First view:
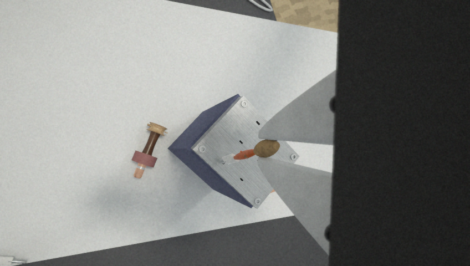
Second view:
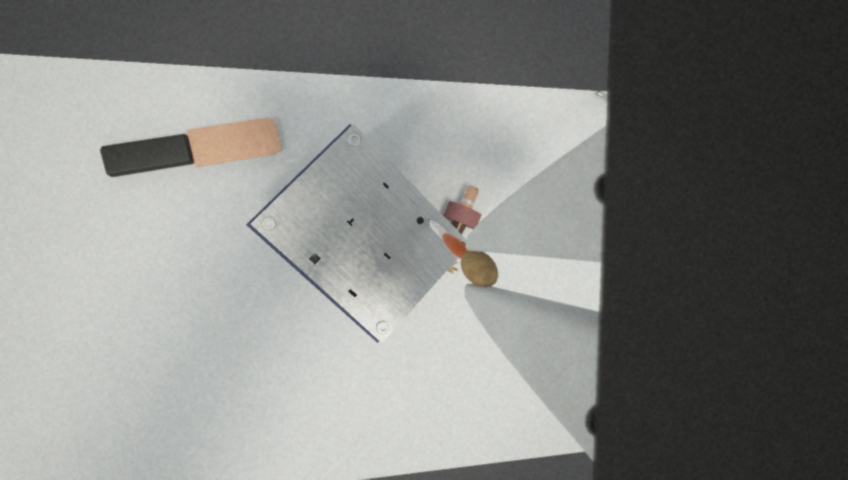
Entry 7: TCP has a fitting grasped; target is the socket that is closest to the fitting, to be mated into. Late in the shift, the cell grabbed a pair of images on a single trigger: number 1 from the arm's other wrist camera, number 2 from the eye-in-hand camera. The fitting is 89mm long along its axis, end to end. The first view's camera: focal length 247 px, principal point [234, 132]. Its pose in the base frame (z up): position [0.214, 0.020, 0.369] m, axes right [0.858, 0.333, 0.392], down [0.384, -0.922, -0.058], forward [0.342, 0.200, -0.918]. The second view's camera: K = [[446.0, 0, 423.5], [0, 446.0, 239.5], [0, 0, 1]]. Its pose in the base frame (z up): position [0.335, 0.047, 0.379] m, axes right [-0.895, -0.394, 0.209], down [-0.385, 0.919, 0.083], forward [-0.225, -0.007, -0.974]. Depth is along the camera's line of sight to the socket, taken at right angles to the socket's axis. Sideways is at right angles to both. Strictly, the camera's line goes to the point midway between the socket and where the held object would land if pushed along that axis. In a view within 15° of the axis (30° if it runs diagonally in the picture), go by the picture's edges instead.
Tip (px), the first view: [220, 162]
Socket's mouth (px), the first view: [223, 162]
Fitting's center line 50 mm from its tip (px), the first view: [245, 154]
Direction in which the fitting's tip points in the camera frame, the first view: [-0.39, 0.21, 0.89]
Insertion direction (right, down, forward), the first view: [-0.33, -0.01, 0.94]
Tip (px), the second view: [430, 221]
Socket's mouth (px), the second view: [420, 220]
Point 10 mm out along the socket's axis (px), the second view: [426, 219]
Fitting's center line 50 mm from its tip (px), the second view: [456, 247]
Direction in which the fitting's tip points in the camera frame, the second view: [-0.19, -0.23, 0.95]
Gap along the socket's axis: 5 mm
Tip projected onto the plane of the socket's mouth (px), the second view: [427, 222]
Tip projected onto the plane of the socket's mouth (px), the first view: [219, 161]
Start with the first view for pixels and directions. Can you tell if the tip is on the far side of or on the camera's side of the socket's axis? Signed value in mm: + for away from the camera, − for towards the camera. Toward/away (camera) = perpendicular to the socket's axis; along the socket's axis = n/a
-4
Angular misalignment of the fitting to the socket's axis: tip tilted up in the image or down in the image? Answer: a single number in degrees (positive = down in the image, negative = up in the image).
13
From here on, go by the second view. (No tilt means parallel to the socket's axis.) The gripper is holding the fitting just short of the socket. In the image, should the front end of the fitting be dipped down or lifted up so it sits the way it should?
down
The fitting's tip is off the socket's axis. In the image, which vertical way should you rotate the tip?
Down
